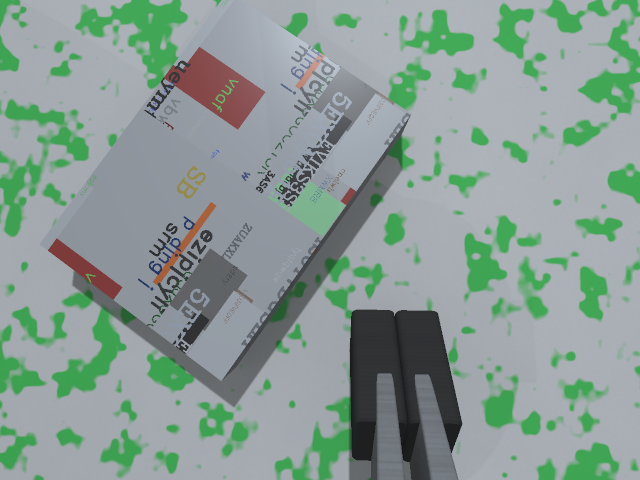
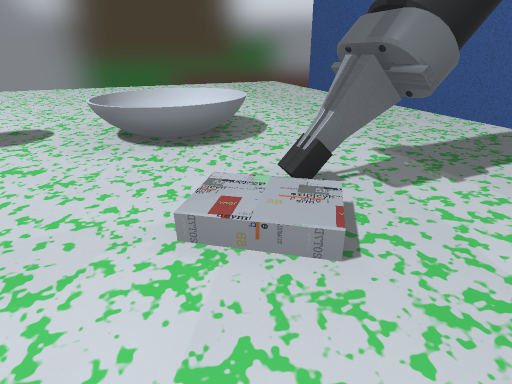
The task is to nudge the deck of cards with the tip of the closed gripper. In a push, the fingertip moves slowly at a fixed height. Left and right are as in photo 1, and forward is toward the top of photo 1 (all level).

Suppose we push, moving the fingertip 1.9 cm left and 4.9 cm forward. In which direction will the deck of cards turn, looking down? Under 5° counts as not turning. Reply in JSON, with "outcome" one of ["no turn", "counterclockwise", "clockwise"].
{"outcome": "counterclockwise"}
